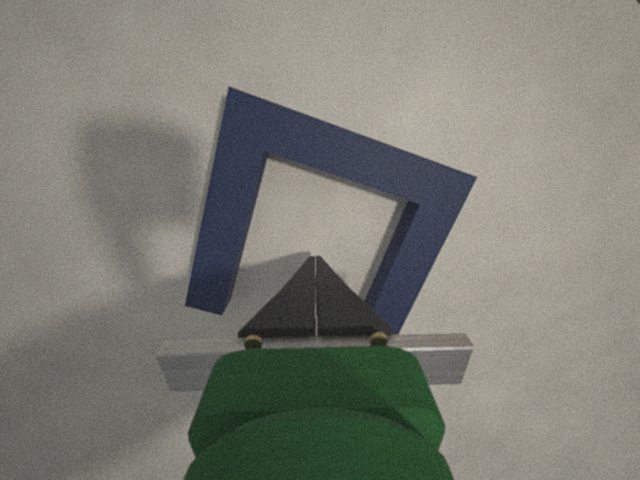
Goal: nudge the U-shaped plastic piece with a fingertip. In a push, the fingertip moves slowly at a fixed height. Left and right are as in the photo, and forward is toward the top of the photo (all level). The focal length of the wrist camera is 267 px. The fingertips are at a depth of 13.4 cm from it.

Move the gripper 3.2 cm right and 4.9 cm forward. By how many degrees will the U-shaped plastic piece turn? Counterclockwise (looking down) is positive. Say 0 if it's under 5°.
0

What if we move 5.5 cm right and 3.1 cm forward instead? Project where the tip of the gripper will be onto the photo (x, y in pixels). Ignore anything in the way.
[433, 196]

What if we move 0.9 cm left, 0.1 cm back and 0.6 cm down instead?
[297, 256]

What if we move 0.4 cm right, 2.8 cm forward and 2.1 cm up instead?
[324, 213]
